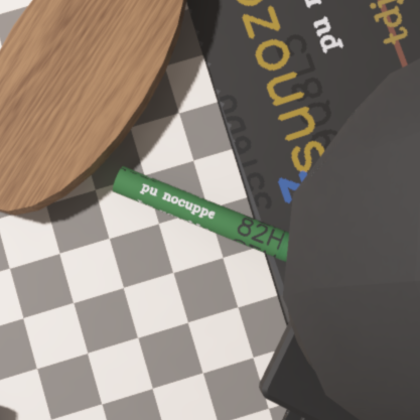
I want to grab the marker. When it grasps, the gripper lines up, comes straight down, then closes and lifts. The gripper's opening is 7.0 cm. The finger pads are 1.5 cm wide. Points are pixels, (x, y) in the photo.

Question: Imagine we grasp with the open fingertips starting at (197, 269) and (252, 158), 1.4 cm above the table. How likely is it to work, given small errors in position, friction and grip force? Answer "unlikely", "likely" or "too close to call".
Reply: too close to call
